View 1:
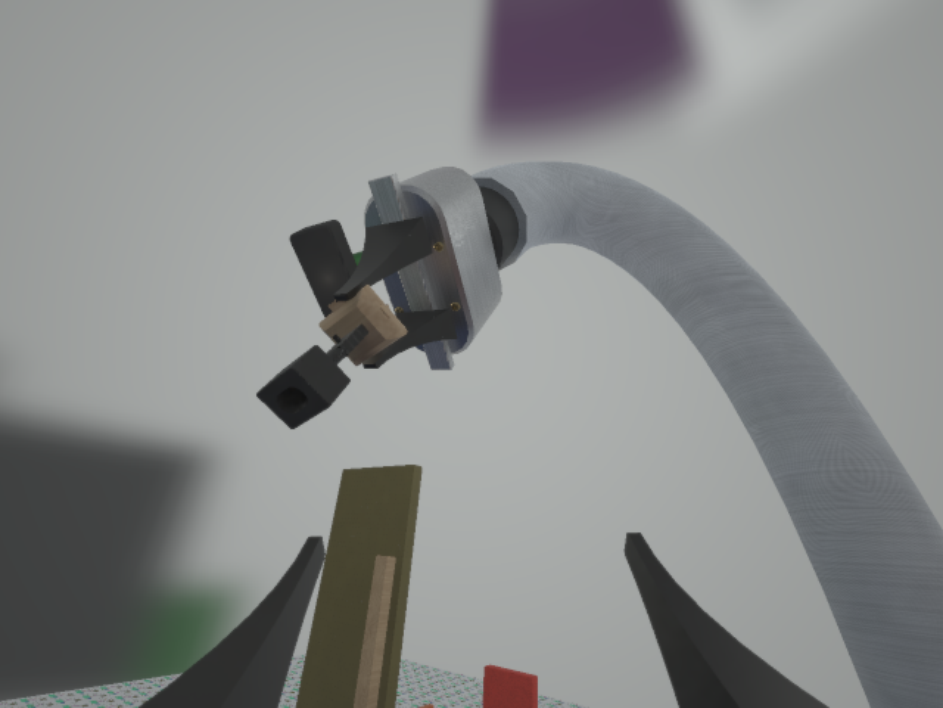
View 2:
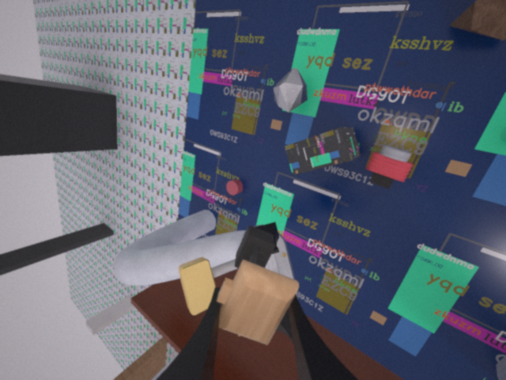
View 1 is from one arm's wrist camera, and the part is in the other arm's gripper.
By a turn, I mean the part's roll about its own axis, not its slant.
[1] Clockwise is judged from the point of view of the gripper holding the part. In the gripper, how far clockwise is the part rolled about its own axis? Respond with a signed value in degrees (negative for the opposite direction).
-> 24
